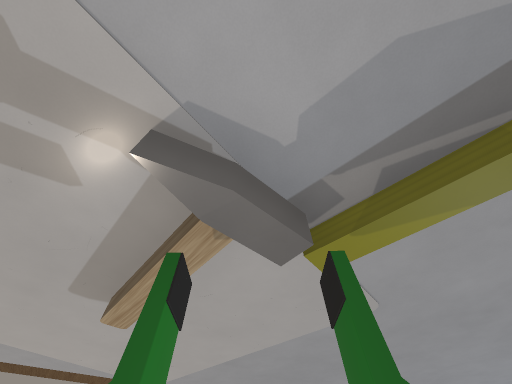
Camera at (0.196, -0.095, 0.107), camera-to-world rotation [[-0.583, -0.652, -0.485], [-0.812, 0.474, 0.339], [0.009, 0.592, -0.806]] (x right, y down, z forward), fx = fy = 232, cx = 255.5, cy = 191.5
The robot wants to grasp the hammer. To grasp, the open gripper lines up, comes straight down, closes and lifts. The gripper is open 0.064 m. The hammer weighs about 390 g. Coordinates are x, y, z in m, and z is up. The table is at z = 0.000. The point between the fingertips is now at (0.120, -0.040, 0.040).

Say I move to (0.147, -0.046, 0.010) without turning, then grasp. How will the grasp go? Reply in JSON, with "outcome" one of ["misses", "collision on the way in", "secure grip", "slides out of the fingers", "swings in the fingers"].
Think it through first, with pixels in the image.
Open fingertips: (169, 188) and (294, 186)
Their height above the table: 0.010 m
Way in: clear.
The fingers overlap it by 0.015 m from their tips.
Width at the pads: 0.044 m
Once gripped, the pads press on it about 5° from head-on.
Weight: about 390 g
Center of mass: (233, 214), 0.016 m horizontally from the middle of where it's gripped
The pads can hold that.
Answer: {"outcome": "secure grip"}
